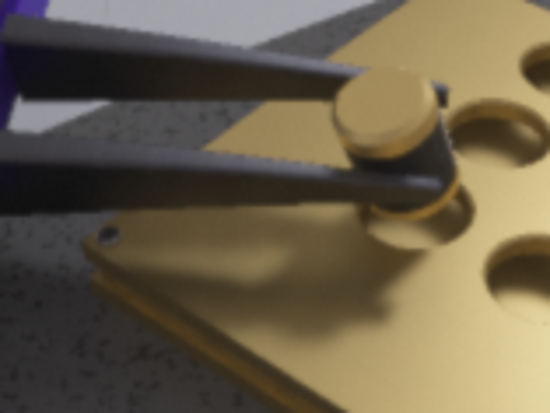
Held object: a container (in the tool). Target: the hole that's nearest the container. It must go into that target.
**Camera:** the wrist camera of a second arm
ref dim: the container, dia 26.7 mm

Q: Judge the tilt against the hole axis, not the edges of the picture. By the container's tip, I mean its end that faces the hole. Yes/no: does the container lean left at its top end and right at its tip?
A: yes
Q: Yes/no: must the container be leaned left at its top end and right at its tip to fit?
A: no
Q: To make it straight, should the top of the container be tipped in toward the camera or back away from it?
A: It should be tipped 10 degrees back away from the camera.
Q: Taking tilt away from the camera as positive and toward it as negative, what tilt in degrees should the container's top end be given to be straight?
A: +10°
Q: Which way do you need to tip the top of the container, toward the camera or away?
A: away
